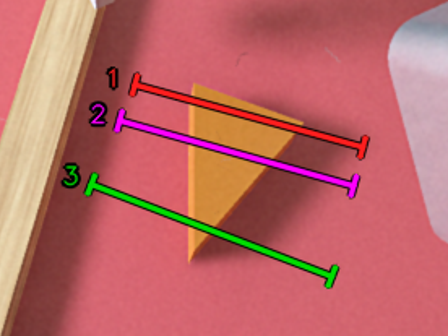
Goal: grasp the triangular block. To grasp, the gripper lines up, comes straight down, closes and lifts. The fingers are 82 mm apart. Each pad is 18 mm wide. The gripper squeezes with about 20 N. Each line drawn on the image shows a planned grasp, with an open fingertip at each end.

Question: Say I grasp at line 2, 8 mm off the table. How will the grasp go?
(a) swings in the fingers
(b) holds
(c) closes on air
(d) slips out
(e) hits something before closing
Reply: b
